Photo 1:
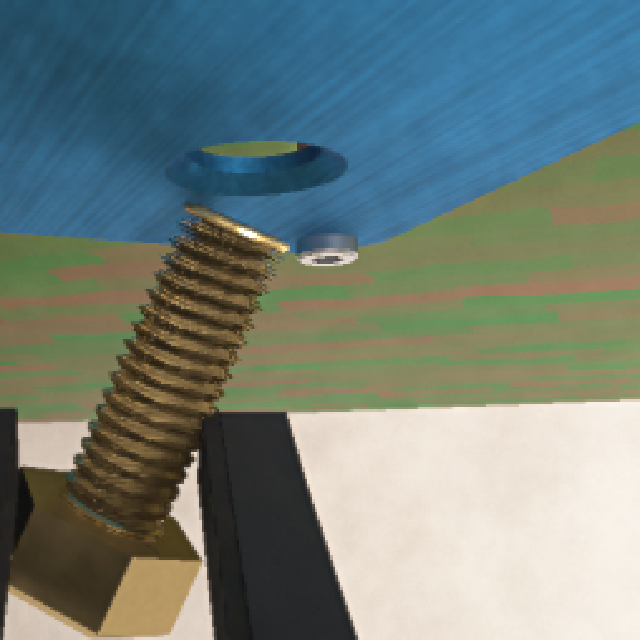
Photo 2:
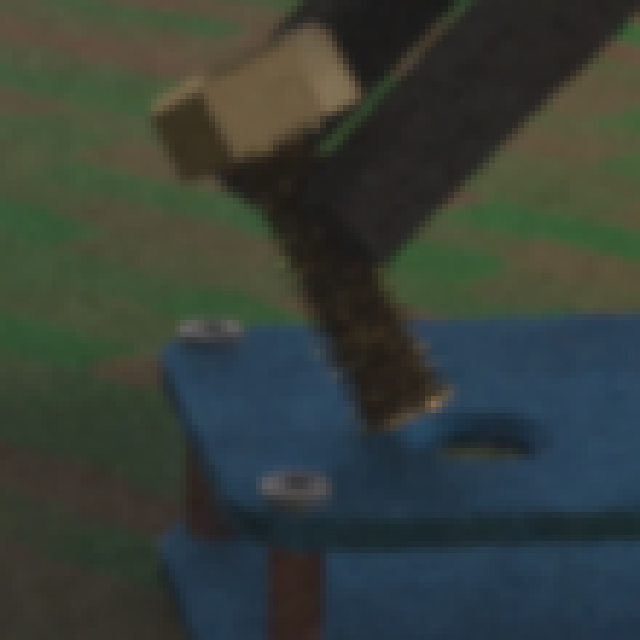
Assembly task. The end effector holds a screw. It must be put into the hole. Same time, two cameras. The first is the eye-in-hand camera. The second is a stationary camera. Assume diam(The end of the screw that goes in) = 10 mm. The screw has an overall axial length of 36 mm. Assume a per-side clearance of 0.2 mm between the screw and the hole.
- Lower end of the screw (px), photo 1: (238, 222)
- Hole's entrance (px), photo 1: (255, 170)
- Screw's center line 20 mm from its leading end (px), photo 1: (144, 433)
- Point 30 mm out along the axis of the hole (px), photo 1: (268, 559)
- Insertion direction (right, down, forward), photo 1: [0.00, -0.97, 0.25]
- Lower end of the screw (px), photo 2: (407, 417)
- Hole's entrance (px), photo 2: (478, 435)
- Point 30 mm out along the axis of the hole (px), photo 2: (484, 113)
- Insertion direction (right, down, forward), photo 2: [0.00, 0.98, 0.18]
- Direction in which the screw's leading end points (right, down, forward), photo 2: [0.44, 0.89, -0.07]
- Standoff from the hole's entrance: 2 mm
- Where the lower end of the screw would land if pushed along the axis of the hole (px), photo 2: (407, 443)
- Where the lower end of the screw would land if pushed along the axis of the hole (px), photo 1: (237, 194)
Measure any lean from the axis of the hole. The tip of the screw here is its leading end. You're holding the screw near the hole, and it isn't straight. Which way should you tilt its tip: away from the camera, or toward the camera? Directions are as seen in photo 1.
away
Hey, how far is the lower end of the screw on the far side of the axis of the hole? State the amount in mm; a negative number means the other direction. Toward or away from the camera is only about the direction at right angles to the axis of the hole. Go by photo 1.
7
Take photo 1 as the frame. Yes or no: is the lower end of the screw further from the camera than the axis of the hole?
Yes
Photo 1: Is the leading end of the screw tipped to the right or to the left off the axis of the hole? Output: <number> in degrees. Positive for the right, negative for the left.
25
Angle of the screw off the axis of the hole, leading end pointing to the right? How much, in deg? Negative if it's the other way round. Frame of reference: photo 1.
25
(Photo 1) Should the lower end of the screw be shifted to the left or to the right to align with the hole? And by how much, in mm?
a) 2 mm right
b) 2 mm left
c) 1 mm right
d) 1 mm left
a
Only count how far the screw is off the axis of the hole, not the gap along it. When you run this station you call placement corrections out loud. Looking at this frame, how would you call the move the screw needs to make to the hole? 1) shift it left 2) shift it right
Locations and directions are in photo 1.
2
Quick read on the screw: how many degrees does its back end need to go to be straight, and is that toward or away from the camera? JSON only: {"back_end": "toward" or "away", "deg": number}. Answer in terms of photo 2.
{"back_end": "toward", "deg": 13}
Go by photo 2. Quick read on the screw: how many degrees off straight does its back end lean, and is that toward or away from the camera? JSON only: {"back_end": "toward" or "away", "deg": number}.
{"back_end": "away", "deg": 13}
